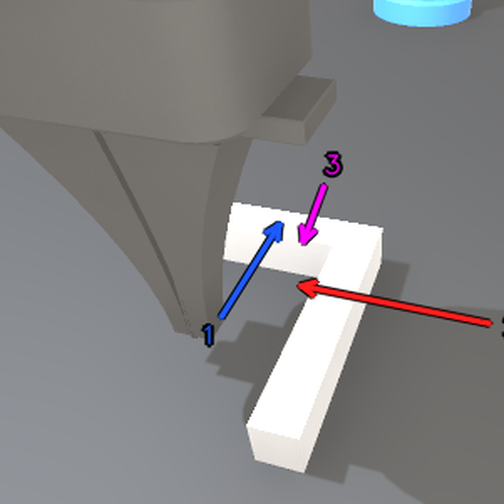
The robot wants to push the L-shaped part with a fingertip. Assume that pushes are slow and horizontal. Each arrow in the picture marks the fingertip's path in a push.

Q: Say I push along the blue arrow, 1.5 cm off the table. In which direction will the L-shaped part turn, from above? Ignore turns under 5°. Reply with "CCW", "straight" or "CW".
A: CW
